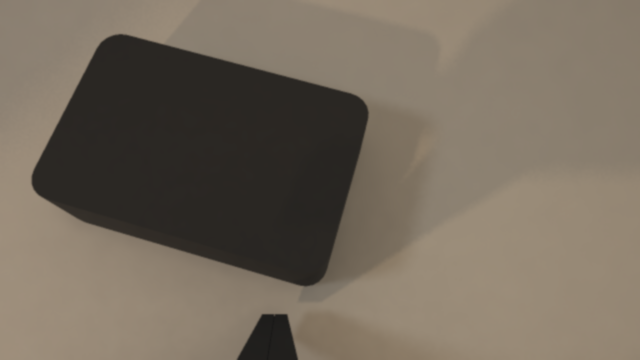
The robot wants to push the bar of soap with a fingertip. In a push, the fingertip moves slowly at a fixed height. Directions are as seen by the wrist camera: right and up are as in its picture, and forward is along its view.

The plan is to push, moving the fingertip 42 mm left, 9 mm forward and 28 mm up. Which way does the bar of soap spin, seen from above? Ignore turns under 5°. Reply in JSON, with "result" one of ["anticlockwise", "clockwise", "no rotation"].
{"result": "clockwise"}

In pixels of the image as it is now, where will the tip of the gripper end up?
(141, 225)

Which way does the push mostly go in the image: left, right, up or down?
left

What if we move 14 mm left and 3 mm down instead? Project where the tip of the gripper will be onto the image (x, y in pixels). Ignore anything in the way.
(227, 336)

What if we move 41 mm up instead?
(275, 184)

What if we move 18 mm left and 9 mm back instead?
(203, 336)
